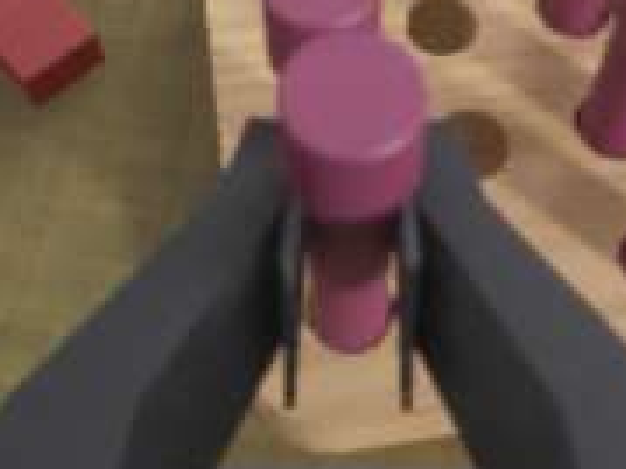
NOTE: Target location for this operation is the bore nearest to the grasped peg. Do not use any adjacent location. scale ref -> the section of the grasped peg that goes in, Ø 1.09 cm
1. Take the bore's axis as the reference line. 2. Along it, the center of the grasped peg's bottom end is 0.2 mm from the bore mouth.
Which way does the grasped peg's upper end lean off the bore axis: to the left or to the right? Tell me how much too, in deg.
0°

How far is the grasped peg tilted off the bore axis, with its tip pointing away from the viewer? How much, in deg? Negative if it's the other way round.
0
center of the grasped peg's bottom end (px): (349, 312)
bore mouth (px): (349, 308)
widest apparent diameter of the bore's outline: 86 px
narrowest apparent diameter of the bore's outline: 84 px
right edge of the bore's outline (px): (392, 309)
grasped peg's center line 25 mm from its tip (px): (350, 241)
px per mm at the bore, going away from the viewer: 6.7
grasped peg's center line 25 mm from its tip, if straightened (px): (350, 241)
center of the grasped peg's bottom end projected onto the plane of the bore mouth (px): (349, 313)
